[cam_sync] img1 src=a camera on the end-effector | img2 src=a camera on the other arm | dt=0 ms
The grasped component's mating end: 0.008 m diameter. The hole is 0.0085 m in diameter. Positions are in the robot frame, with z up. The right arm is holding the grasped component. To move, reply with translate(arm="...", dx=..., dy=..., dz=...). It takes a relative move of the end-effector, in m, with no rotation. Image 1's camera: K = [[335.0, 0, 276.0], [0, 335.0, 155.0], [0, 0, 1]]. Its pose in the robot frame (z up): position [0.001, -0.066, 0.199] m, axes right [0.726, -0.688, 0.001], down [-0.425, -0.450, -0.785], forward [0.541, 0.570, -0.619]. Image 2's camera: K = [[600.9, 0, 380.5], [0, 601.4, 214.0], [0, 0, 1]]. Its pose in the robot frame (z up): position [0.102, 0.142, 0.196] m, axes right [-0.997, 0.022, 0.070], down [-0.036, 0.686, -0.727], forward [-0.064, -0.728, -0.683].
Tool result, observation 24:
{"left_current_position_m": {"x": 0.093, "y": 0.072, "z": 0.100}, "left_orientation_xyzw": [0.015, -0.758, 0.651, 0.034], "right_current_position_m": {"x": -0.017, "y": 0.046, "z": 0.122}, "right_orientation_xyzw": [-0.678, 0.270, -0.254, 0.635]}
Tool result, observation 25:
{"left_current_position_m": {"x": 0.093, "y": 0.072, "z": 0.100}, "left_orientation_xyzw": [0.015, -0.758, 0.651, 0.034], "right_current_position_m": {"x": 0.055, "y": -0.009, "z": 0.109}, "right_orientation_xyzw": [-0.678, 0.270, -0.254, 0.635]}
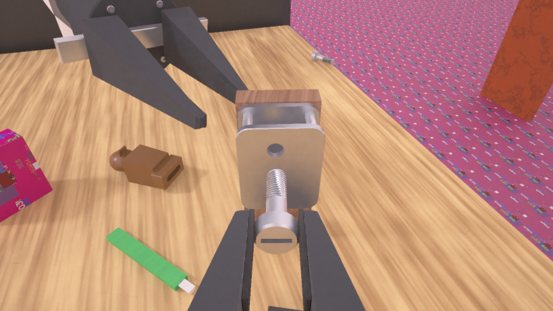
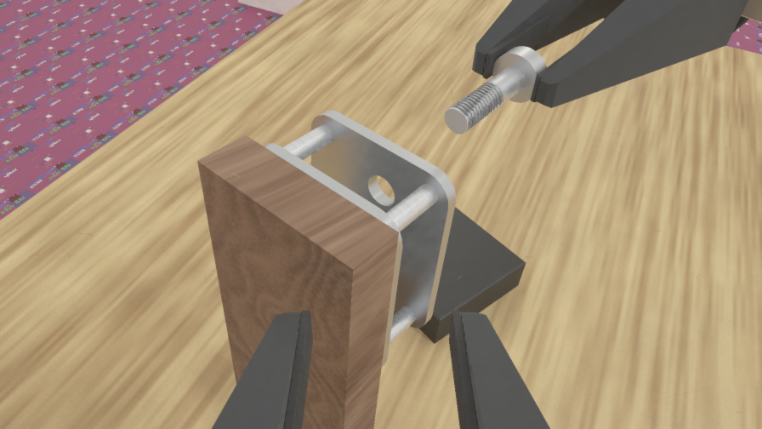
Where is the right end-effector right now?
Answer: {"x": 0.055, "y": -0.009, "z": 0.109}
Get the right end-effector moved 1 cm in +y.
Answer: translate(arm="right", dx=0.000, dy=0.010, dz=0.000)
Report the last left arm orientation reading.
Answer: [0.015, -0.758, 0.651, 0.034]
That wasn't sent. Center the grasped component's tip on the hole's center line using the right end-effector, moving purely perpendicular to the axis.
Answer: translate(arm="right", dx=0.000, dy=0.000, dz=-0.006)
